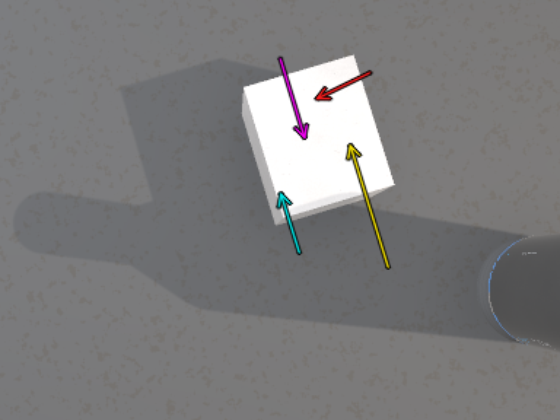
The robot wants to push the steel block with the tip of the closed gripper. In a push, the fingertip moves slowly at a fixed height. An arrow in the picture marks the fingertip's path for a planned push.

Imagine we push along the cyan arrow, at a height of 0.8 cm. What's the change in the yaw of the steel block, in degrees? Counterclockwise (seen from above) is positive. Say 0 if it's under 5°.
-17
